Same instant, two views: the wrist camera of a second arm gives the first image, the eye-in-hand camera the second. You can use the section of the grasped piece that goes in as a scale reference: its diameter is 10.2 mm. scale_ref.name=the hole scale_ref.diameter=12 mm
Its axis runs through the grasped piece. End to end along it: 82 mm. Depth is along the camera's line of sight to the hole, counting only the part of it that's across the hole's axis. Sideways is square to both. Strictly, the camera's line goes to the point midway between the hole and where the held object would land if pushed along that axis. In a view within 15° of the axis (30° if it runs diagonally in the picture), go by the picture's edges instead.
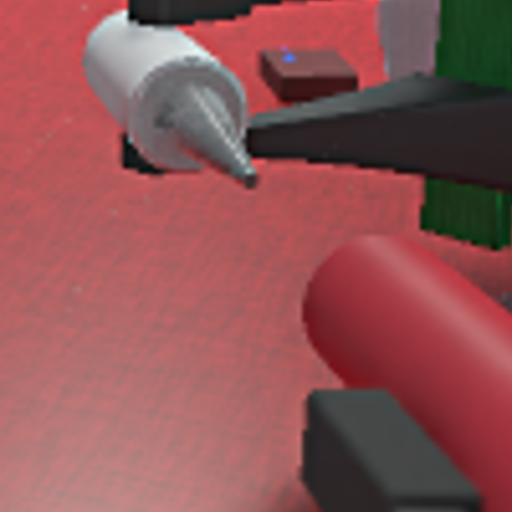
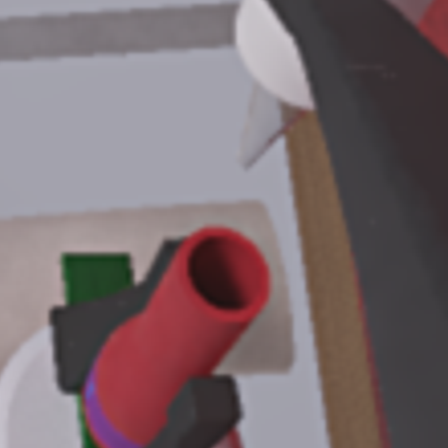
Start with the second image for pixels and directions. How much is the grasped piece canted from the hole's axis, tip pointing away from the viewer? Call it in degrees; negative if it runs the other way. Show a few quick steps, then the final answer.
If it were straight, the grasped piece would be seen about 28° from end-on
It's seen about 27° from end-on
Its tail end leans 28 - 27 = 1° toward the viewer, so its tip points away from the viewer
=> 1

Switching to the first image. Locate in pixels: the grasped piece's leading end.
x=251, y=180

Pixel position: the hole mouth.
x=377, y=307

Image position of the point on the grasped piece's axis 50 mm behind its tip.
x=169, y=96

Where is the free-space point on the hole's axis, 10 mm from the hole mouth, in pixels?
x=346, y=276

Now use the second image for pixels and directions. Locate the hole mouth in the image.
x=224, y=272

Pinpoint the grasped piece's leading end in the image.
x=244, y=161

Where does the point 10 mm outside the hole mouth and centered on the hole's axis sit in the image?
x=238, y=251

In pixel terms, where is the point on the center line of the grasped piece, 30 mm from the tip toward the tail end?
x=296, y=65

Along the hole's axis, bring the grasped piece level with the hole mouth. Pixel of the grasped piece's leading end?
x=193, y=248

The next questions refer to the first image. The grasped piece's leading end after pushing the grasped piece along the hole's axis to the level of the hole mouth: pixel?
x=342, y=267

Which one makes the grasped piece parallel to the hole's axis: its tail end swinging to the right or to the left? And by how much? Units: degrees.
0°

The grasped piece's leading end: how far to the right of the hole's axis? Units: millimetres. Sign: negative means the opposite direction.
-3.9

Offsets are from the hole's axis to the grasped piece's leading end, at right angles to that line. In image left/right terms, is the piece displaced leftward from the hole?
Yes
